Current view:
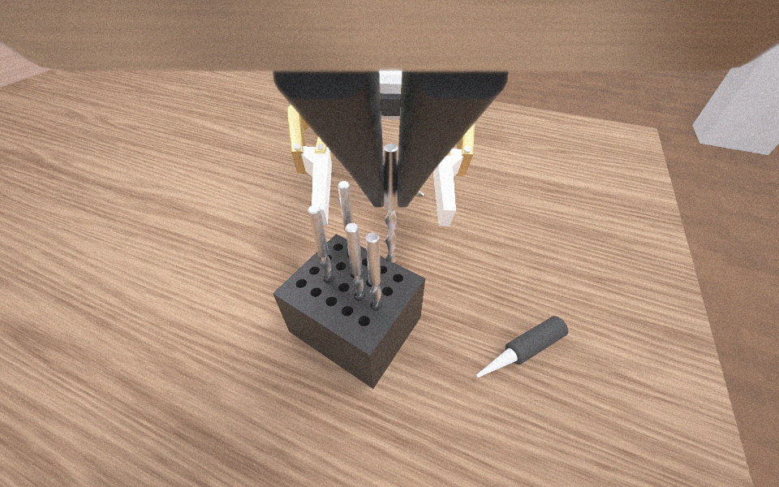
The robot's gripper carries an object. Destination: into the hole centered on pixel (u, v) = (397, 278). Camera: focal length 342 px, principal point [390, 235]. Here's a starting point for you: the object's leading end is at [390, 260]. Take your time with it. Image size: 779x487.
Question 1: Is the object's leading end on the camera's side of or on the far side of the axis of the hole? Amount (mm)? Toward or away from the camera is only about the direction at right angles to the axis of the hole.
2.4 mm to the far side
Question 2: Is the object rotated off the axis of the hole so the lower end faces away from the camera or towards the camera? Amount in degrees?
0 degrees
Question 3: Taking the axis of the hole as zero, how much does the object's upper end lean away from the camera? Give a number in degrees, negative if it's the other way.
0
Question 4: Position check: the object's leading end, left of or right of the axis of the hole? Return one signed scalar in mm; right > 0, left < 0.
-4.7
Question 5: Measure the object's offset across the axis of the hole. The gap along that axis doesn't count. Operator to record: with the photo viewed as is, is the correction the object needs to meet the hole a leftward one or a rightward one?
Rightward
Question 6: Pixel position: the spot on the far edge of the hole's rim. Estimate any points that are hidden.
[398, 273]
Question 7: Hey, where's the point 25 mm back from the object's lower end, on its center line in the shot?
[390, 231]
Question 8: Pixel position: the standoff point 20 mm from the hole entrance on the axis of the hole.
[398, 257]
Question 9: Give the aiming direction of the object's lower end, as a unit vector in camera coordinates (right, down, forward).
[0.00, 0.70, 0.72]
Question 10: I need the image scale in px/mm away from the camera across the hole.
1.3
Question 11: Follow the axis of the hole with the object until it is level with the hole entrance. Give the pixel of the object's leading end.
[390, 274]
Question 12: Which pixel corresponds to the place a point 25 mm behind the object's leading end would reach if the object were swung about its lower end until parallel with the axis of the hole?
[390, 231]
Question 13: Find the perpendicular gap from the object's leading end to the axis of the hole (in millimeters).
5.3
